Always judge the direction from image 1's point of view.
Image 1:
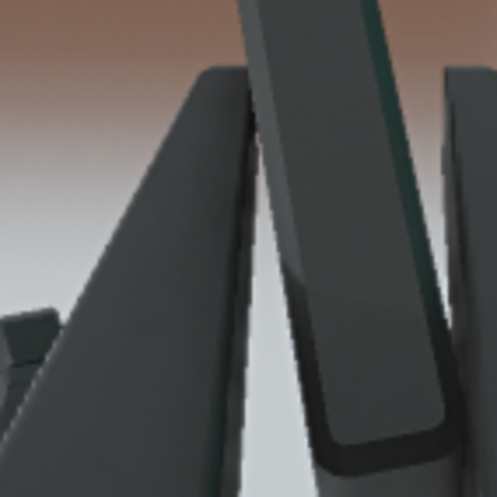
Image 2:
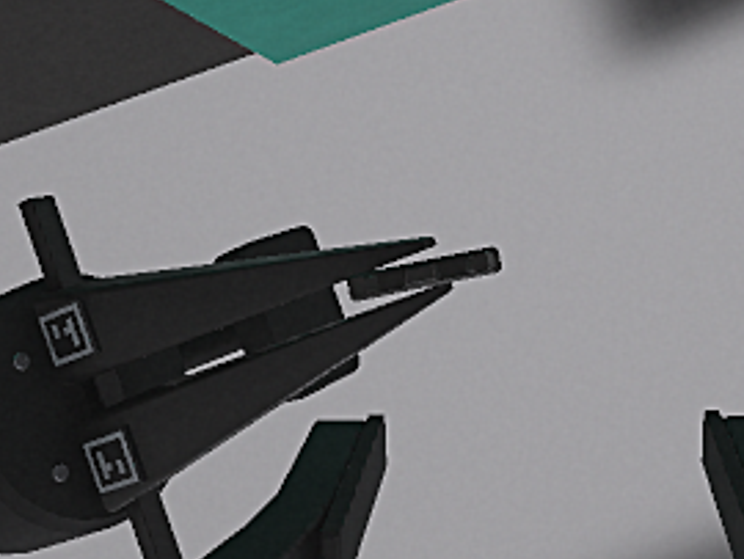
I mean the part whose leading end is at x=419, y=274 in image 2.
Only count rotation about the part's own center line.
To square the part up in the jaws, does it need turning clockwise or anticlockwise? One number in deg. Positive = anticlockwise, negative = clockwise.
-10
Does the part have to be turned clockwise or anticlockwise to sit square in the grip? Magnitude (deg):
clockwise, 10°
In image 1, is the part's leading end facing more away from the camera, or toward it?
away
